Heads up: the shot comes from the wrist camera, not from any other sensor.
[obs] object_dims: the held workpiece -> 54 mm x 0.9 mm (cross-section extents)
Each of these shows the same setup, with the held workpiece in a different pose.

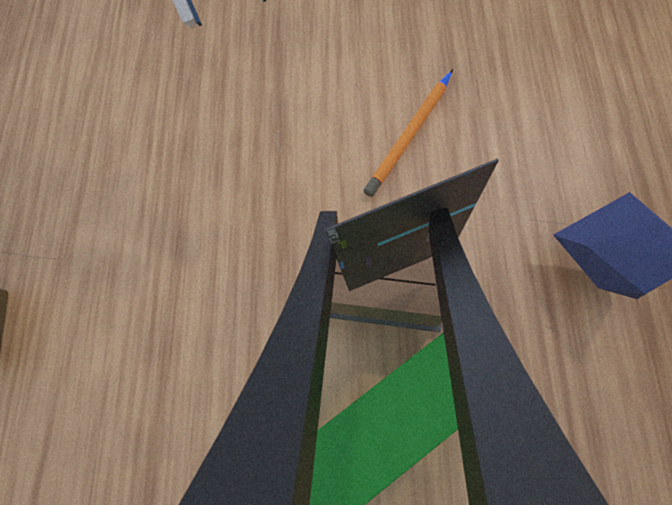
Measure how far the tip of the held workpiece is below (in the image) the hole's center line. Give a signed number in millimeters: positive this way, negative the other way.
0.9
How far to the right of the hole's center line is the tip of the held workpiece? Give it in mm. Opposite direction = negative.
8.3
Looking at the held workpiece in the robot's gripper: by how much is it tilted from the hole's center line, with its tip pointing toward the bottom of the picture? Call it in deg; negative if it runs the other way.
-0.4
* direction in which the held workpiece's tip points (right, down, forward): [0.09, 0.29, 0.95]

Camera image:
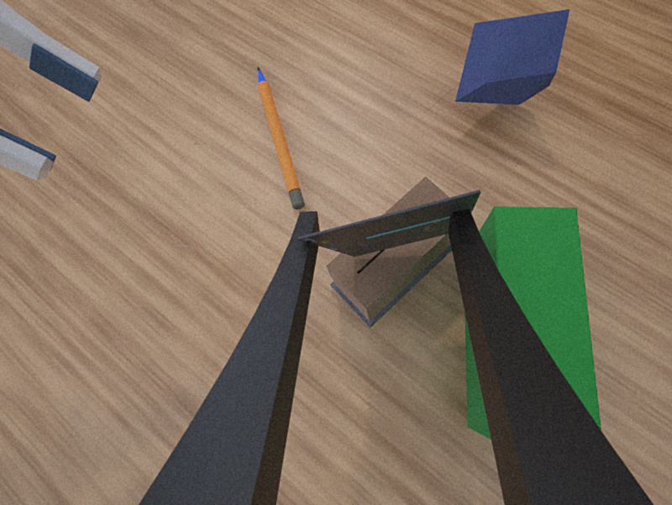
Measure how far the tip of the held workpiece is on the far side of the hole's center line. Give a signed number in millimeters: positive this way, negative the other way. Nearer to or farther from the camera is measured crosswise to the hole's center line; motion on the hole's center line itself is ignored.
-4.7
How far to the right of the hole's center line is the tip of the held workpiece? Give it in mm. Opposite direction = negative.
5.4
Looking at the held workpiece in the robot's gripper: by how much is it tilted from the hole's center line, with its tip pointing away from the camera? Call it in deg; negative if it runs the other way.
13.8
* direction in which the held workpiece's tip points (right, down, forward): [0.22, 0.08, 0.97]

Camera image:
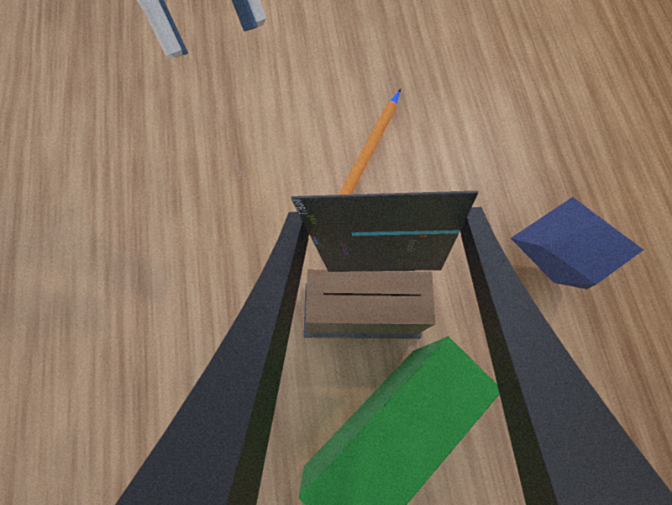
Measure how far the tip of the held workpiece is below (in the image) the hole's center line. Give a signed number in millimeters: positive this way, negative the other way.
-4.6
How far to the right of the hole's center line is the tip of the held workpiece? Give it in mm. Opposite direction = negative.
1.5
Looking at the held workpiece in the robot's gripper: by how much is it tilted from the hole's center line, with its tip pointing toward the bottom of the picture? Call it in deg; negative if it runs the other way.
-0.7
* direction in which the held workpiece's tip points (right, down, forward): [0.10, 0.30, 0.95]

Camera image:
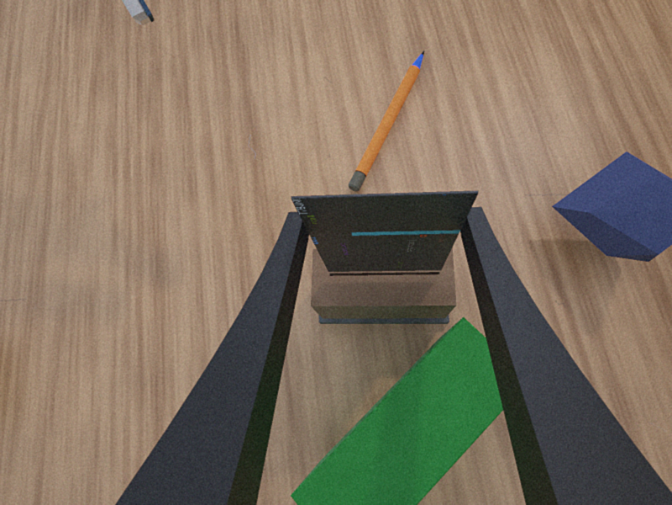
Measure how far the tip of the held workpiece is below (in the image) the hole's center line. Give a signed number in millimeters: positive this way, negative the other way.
0.0
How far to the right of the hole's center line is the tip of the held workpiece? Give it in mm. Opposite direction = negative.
0.0
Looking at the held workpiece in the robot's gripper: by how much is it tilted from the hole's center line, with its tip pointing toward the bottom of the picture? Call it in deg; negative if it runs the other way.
0.0
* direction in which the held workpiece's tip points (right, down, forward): [0.10, 0.30, 0.95]

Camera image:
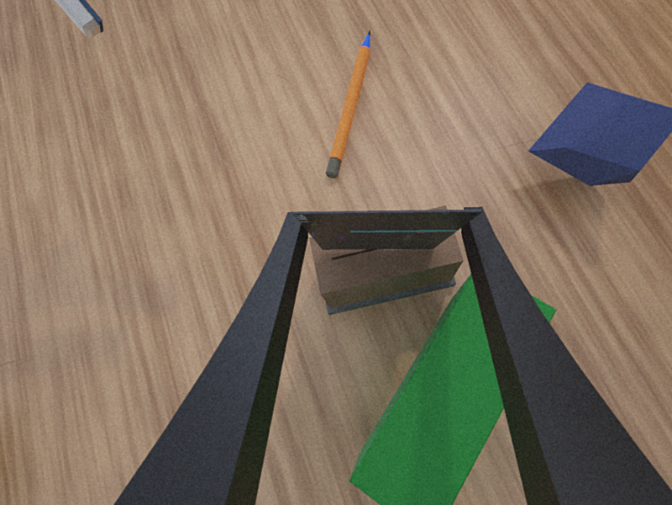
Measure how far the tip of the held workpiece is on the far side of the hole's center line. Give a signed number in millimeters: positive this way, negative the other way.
-1.4
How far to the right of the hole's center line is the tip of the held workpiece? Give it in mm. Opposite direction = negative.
-4.1
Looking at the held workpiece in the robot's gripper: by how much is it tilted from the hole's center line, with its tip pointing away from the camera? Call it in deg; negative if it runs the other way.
10.7
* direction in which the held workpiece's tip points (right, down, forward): [0.05, 0.12, 0.99]

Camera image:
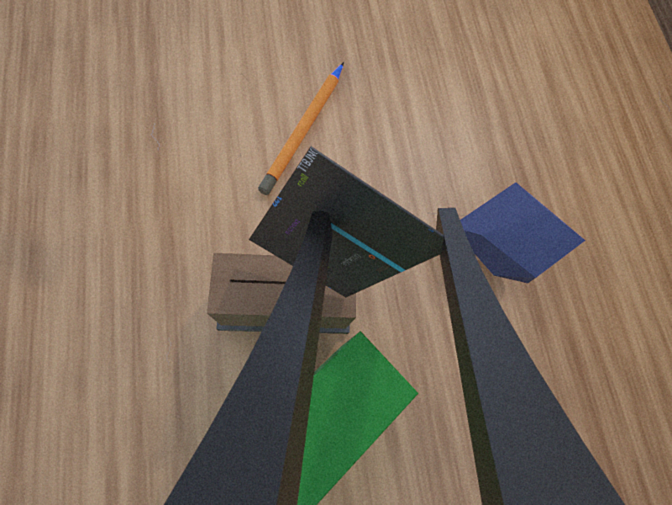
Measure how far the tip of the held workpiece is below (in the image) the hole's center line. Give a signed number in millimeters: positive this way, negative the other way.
-4.9
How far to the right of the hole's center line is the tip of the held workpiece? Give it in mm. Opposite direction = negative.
5.5
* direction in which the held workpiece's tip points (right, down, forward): [-0.40, 0.28, 0.87]

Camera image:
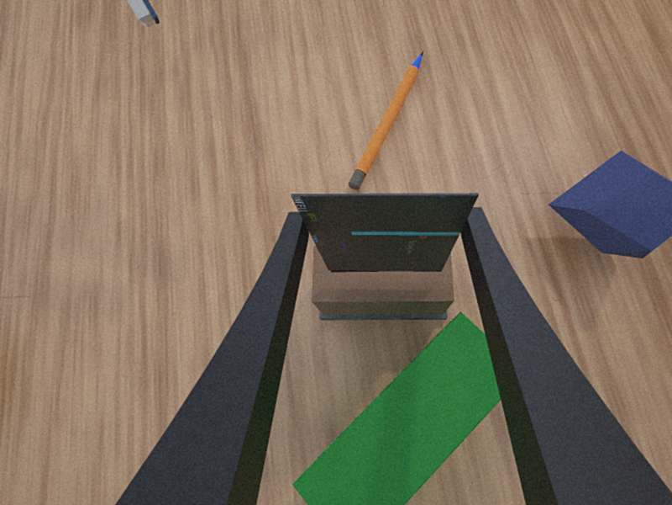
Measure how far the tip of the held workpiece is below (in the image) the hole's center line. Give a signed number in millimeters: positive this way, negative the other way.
2.9
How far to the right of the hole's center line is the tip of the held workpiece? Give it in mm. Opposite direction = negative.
0.3
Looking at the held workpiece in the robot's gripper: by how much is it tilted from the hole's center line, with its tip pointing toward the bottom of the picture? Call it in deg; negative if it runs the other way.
0.0
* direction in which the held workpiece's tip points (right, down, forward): [0.10, 0.30, 0.95]

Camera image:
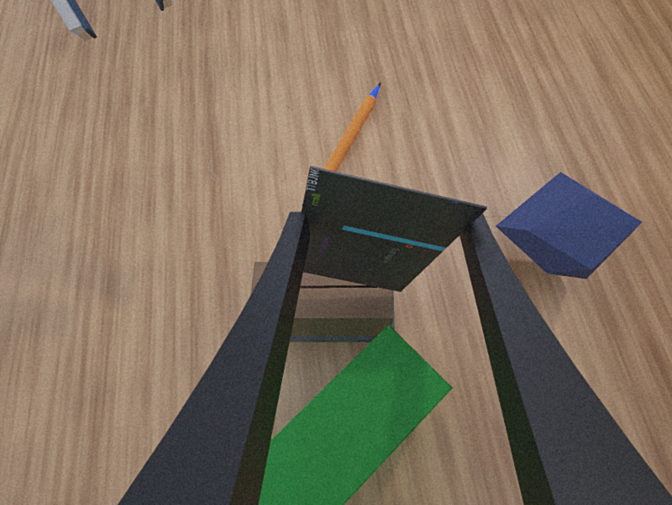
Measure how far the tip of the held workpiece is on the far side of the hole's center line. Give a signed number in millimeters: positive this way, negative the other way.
-3.8
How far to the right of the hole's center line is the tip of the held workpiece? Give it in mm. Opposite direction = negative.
11.8
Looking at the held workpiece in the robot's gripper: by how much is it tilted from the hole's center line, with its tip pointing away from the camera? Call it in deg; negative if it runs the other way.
5.0
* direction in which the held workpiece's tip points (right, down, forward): [-0.18, 0.38, 0.91]
